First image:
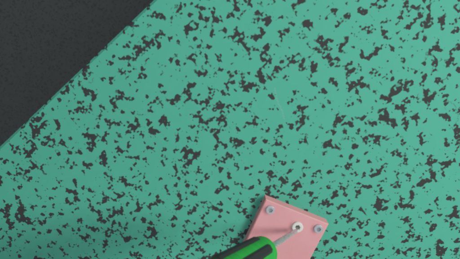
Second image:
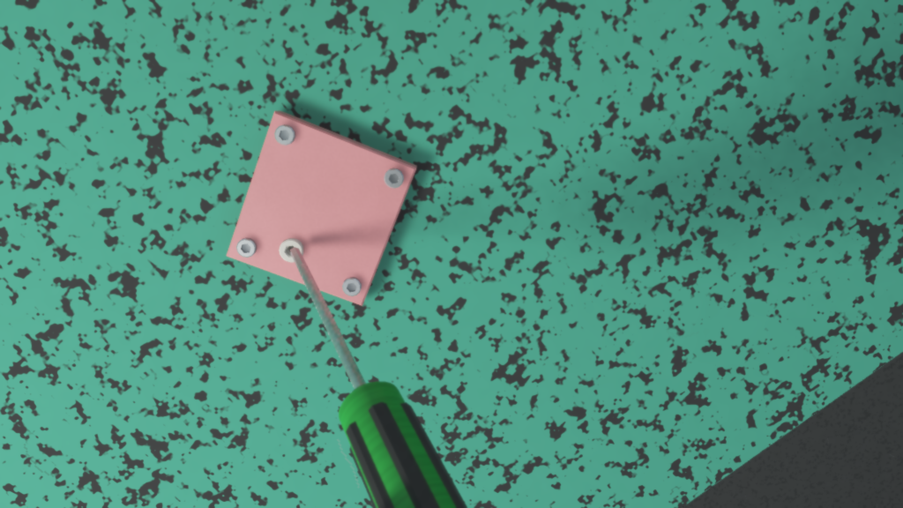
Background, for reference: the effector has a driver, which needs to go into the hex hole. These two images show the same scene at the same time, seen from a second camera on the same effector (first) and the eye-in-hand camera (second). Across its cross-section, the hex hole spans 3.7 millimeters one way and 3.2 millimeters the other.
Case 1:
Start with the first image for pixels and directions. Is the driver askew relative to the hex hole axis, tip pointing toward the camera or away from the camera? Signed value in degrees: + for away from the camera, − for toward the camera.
27
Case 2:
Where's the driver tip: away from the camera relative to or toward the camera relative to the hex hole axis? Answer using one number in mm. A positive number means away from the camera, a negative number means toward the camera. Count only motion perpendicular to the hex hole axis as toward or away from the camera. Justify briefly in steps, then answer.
The first image: tip at (295, 231), hex hole at (297, 227)
The second image: tip at (294, 250), hex hole at (291, 251)
Let g be the gap along the axis, d the offset away from the first image's camera, and s the offset to the right in the first image
s ≈ -1.9 mm
In the first image it looks 1.6 mm out along the axis: 0.52 g + 0.86 d + 0.01 s = 1.6
In the second image it looks -0.8 mm out along the axis: 0.31 g - 0.47 d + 0.83 s = -0.8
Solving: g = 2.8 mm, d = 0.2 mm
Final answer: 0.2
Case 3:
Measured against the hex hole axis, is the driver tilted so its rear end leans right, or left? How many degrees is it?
15 degrees left
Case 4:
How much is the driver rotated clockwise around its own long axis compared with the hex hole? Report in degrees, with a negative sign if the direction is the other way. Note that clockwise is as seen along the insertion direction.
-22
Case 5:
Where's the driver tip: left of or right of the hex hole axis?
left
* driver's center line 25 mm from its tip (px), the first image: (286, 237)
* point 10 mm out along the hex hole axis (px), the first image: (300, 235)
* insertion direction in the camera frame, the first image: [0.04, -0.22, 0.97]
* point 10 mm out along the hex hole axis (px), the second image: (284, 259)
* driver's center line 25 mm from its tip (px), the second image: (316, 296)
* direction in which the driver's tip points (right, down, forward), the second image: [-0.43, -0.53, 0.73]
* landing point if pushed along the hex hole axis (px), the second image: (296, 248)
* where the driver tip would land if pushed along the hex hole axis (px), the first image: (295, 228)
